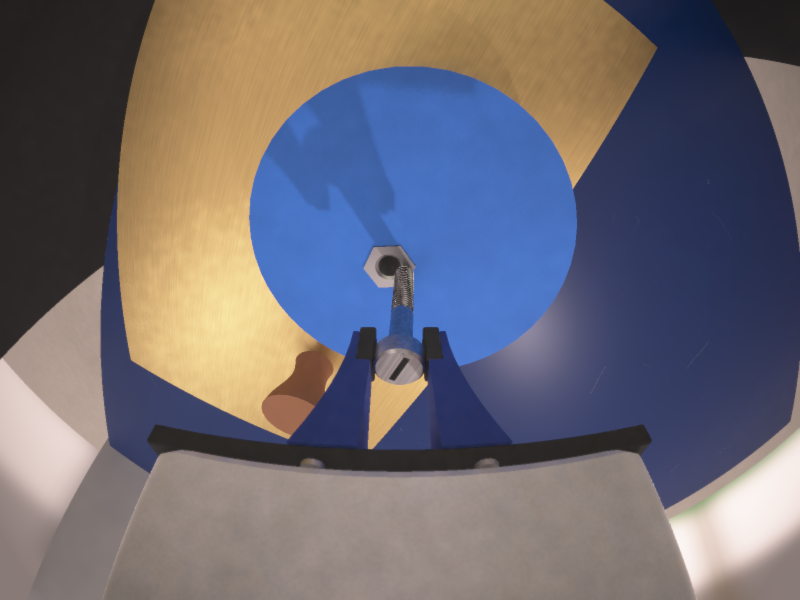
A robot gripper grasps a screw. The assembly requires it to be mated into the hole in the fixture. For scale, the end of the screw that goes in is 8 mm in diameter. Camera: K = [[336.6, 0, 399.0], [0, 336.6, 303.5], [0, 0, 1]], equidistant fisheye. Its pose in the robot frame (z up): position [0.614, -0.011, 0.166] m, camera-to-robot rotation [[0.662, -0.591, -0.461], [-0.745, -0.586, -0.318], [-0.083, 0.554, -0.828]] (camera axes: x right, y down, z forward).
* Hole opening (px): x=389, y=267
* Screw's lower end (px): x=404, y=273
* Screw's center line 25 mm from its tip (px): x=402, y=310
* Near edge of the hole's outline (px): x=391, y=257
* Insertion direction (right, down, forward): [0.08, -0.55, 0.83]
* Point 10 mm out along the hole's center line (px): x=386, y=279
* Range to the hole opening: 13.8 cm

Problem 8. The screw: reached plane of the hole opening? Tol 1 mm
Yes
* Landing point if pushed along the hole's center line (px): x=404, y=273

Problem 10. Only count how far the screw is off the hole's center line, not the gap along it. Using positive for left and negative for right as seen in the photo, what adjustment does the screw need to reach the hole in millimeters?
+7 mm

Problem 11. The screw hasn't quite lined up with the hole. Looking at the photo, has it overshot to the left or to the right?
It has overshot to the right.

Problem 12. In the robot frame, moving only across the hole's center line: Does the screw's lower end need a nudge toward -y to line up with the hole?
No

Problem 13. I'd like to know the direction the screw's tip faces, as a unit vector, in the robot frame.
[0.00, 0.06, -1.00]

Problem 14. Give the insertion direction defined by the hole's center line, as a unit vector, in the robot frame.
[0.00, 0.00, -1.00]

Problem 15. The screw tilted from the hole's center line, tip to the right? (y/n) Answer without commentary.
No

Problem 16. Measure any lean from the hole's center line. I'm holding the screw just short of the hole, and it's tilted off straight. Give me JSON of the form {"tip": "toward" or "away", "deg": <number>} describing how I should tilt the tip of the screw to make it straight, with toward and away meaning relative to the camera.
{"tip": "away", "deg": 1.7}

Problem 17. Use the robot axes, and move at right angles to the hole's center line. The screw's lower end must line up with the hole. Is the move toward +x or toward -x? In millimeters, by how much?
2 mm -x

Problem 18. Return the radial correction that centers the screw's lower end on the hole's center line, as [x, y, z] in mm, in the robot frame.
[-2.4, 6.3, 0.0]
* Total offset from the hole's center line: 7 mm
